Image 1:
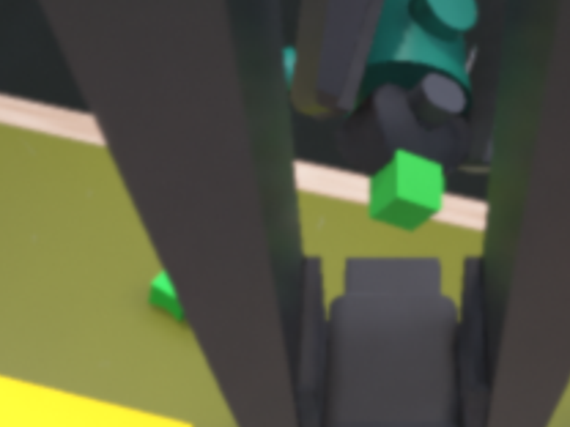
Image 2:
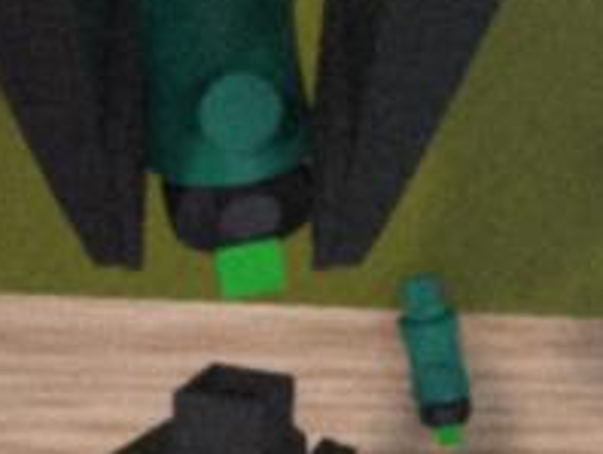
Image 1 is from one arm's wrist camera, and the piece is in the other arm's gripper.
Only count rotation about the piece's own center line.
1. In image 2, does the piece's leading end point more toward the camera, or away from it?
Away
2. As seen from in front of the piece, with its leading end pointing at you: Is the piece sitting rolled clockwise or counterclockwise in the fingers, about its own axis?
Clockwise
